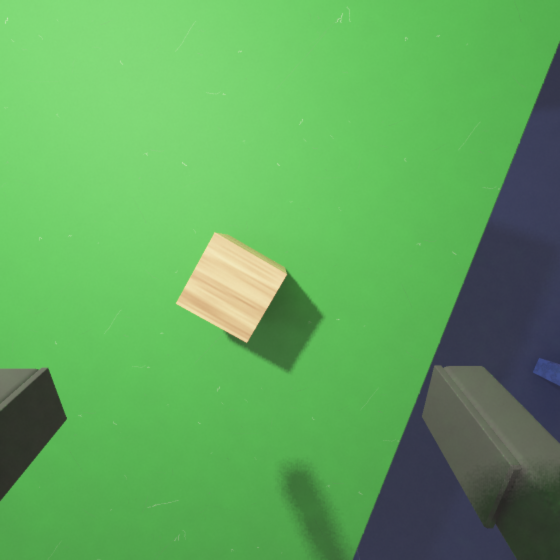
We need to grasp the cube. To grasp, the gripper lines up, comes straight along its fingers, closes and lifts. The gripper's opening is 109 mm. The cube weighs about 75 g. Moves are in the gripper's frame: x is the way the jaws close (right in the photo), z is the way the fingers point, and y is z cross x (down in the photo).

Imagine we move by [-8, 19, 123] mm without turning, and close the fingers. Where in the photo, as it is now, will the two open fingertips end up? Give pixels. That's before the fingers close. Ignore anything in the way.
[175, 286] and [329, 286]

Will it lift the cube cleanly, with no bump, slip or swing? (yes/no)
yes
